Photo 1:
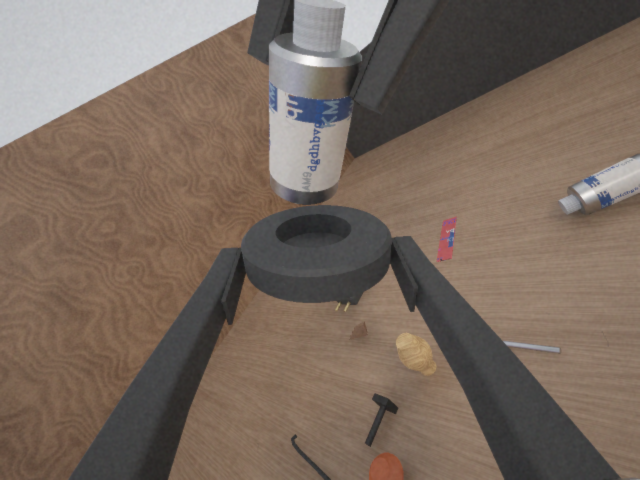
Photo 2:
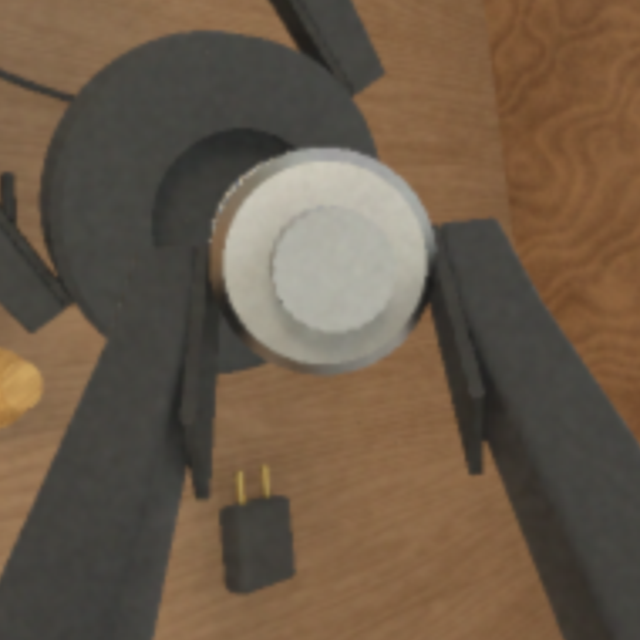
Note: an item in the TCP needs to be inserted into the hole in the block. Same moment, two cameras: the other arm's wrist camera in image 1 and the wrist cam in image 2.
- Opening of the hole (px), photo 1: [313, 229]
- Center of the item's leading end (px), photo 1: [303, 185]
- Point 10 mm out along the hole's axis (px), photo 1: [312, 211]
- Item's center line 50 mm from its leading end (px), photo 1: [313, 79]
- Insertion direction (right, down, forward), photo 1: [0.05, 0.88, 0.47]
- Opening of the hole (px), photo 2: [239, 218]
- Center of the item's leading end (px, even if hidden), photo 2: [294, 240]
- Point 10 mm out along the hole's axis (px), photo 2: [255, 228]
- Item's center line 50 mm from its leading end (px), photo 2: [318, 257]
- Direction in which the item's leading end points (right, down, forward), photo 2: [-0.11, -0.08, 0.99]
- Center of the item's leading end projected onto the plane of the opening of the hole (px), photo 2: [255, 216]
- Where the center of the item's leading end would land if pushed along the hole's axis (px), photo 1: [307, 228]

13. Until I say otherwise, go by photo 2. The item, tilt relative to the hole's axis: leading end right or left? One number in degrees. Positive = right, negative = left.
17

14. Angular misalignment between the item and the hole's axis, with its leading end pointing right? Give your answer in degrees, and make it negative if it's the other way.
17

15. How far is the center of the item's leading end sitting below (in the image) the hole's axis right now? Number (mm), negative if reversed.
-0.1

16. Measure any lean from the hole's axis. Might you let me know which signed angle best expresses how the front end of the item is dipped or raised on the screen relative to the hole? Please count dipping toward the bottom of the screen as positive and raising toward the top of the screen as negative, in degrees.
+11°

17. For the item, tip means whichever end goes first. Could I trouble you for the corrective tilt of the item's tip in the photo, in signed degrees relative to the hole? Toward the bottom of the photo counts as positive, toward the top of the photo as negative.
-11°
